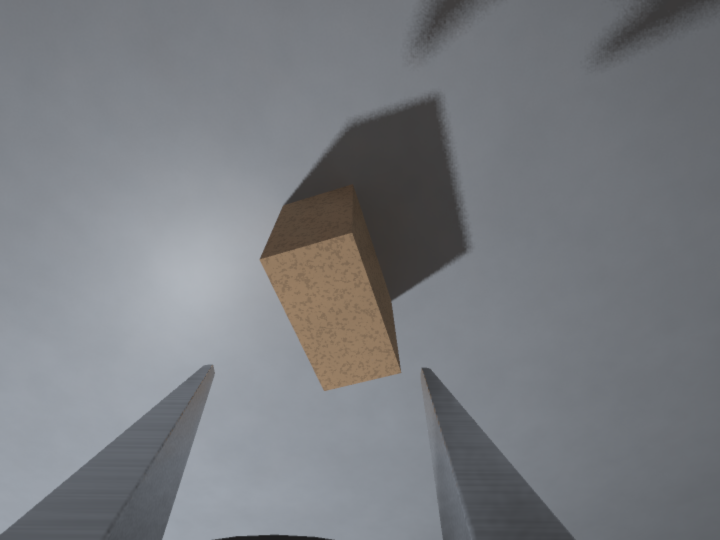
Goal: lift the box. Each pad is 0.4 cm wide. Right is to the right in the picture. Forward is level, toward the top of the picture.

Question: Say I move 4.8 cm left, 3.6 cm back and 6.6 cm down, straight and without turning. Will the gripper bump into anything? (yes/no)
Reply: yes

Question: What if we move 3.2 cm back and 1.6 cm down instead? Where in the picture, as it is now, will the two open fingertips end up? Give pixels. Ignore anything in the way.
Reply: (240, 400) and (409, 402)

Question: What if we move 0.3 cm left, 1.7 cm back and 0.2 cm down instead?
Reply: (214, 403) and (406, 405)
